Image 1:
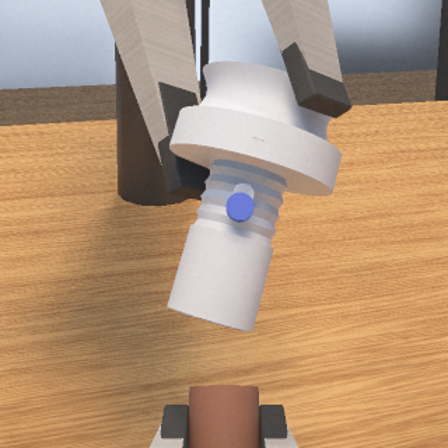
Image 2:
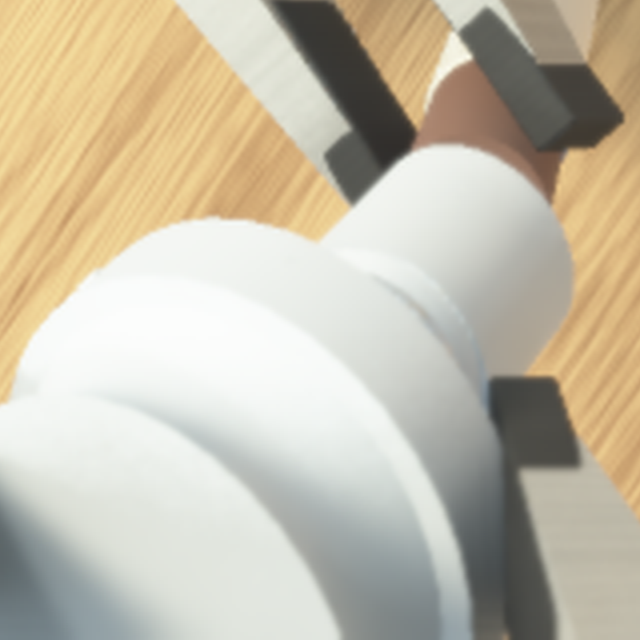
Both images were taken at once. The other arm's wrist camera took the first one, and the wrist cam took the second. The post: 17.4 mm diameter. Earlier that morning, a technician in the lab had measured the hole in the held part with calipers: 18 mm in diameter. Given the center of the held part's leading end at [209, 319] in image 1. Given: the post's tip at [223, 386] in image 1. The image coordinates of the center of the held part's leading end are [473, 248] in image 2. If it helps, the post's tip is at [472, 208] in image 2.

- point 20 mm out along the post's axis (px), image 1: [223, 303]
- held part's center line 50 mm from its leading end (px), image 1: [259, 137]
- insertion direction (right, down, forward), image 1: [0.00, 0.89, -0.45]
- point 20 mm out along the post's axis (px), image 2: [448, 293]
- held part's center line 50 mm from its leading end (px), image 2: [227, 531]
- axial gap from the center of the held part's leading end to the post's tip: 15.9 mm
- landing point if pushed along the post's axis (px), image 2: [491, 183]
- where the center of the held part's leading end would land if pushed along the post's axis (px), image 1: [208, 386]
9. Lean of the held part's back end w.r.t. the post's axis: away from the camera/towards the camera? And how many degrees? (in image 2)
away, 9°
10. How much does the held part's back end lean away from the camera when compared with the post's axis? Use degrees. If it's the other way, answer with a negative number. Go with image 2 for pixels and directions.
9
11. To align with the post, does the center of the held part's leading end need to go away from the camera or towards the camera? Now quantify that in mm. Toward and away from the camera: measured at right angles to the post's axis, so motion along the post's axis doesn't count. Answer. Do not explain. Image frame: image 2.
away, 3.6 mm
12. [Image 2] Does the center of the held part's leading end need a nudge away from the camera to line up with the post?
yes
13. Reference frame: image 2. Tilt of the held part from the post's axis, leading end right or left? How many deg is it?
right, 16°
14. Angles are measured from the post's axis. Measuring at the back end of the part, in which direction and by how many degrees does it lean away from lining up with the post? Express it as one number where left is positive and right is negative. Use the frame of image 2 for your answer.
+16°
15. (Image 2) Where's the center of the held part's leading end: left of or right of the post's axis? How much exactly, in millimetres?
right, 1.3 mm
